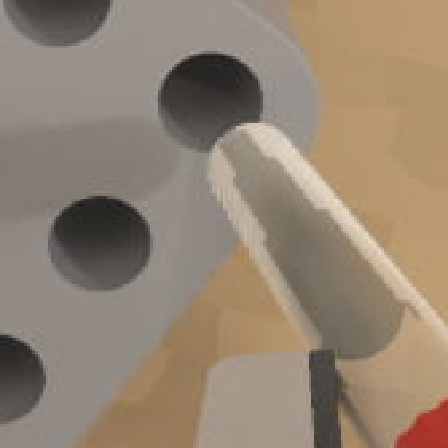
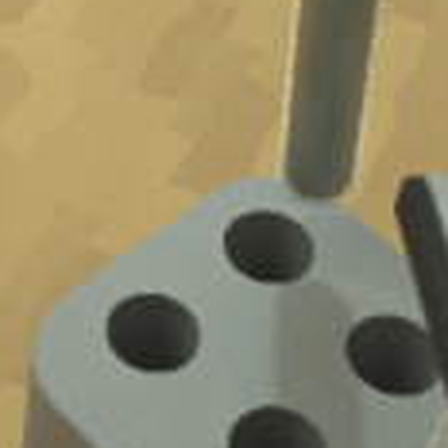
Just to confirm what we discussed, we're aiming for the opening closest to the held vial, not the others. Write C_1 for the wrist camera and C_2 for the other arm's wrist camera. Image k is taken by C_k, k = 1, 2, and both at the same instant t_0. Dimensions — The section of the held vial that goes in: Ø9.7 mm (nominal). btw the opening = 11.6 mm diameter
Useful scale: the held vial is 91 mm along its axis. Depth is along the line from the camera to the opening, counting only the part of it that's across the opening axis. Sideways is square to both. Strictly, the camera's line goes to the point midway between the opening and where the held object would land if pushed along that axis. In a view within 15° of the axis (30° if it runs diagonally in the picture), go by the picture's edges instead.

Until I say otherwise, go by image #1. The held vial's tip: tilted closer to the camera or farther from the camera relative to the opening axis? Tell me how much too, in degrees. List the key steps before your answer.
Tip at [251, 166]
50 mm back along its center line: [353, 310]
If it were straight, that would be at [305, 373]
The difference has a component of 48.4 px closer to the camera
At about 11.28 px/mm, that's 48.4 / 11.28 = 4.3 mm
Its rear end leans asin(4.3 / 50) = 5° that way, so its tip points farther from the camera
Answer: 5° farther
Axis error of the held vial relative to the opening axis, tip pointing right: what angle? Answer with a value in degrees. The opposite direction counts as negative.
-6
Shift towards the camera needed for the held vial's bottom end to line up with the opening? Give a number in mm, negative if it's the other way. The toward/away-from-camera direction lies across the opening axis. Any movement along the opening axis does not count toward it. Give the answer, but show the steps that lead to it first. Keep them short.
Image #1: tip at [251, 166], opening at [210, 103]
Image #2: tip at [316, 182], opening at [268, 246]
Let g be the gap along the axis, d the offset away from image #1's camera, and s the offset to the right in image #1
s ≈ 2.7 mm
In image #1 it looks 7.4 mm out along the axis: 0.31 g + 0.95 d - 0.02 s = 7.4
In image #2 it looks 9.3 mm out along the axis: 0.61 g + 0.26 d + 0.74 s = 9.3
Solving: g = 10.0 mm, d = 4.6 mm
Answer: 4.6
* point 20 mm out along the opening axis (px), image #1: [223, 163]
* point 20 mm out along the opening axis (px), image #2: [296, 146]
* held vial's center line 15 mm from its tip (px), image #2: [327, 93]
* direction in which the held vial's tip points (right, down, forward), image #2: [0.07, 0.74, 0.67]
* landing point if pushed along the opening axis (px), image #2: [302, 230]
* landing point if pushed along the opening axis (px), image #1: [243, 136]
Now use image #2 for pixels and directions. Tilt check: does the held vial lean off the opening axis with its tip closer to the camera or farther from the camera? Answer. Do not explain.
closer
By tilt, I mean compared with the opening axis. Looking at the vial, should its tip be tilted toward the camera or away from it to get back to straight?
away
